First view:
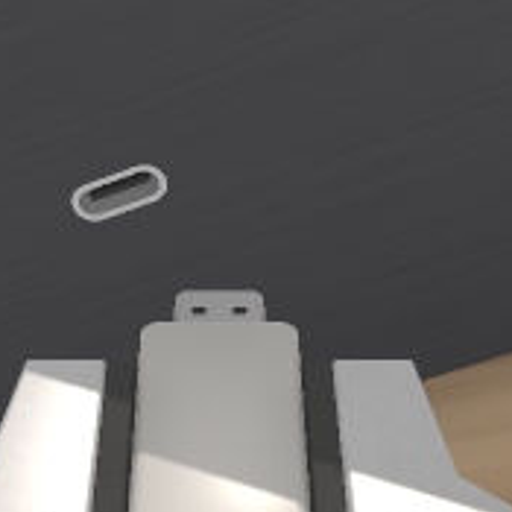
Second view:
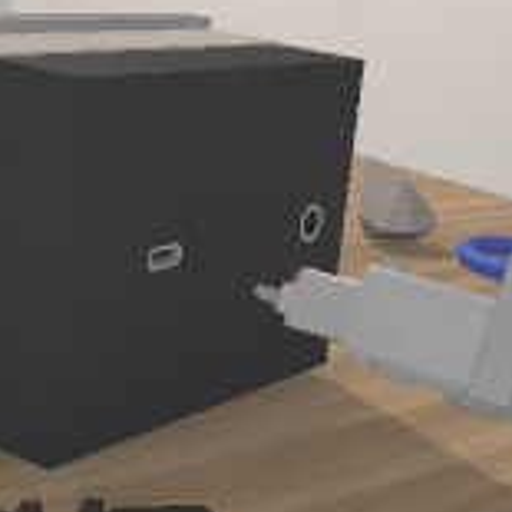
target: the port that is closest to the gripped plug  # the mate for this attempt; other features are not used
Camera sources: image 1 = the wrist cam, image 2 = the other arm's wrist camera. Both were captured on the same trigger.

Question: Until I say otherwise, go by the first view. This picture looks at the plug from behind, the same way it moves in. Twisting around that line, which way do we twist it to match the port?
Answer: Counterclockwise.
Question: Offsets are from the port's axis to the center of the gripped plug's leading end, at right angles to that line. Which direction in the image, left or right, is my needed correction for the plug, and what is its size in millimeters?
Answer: Left, 10.4 mm
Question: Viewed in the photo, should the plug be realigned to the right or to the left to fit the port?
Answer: Left
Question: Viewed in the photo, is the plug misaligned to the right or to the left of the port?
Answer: Right
